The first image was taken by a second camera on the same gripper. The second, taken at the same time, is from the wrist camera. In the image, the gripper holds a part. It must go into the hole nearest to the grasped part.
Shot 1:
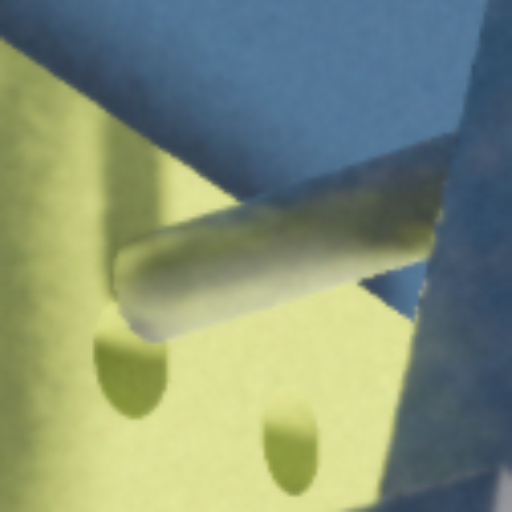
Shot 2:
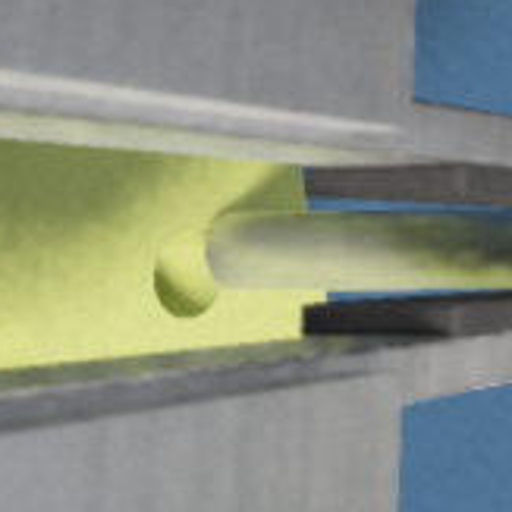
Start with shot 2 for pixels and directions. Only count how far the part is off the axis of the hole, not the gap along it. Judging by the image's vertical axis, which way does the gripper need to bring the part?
Down
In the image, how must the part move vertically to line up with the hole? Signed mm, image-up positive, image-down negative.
-2.0 mm
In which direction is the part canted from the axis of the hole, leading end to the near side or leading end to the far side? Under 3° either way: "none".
none
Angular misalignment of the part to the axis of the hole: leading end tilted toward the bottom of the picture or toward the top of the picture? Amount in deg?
2.4° down
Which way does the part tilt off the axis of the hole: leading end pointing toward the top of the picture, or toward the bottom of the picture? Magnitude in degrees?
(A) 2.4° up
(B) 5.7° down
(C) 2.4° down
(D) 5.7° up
C
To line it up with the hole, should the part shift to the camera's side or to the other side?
the camera's side
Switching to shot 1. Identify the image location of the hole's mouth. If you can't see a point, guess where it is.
(132, 356)
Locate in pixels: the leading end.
(140, 291)
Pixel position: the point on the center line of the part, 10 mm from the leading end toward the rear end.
(283, 245)
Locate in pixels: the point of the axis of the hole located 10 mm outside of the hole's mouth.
(281, 318)
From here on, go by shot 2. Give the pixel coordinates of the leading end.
(228, 250)
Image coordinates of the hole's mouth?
(191, 273)
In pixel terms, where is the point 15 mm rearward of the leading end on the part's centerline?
(402, 249)
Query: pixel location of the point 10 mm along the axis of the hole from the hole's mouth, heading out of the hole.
(307, 278)
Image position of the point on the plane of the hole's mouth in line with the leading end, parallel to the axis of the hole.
(225, 250)
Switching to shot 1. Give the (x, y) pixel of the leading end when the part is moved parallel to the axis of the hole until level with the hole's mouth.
(136, 292)
